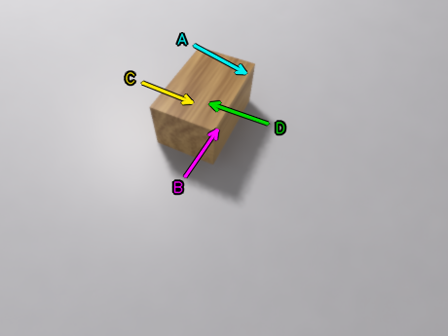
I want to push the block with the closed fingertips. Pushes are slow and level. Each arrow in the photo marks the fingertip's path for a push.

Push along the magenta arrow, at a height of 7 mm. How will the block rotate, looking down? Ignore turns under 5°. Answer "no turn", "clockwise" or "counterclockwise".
counterclockwise
